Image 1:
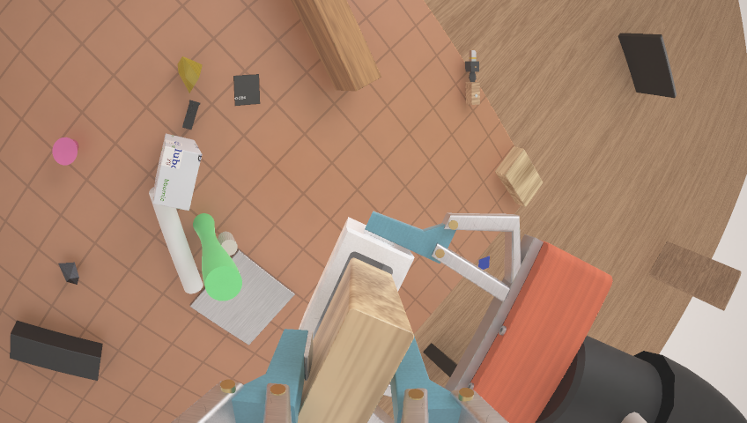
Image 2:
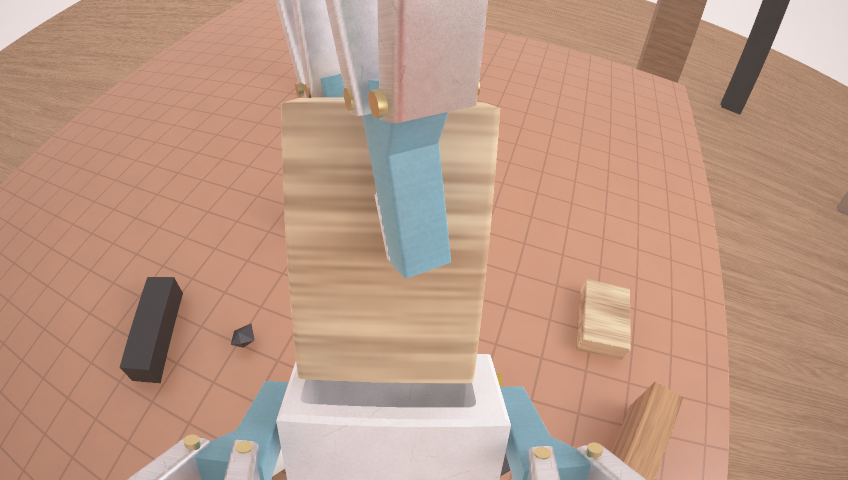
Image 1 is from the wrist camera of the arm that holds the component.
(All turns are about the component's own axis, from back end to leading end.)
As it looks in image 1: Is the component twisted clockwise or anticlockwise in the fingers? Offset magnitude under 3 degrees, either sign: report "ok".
Clockwise
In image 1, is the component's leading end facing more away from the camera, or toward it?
Away
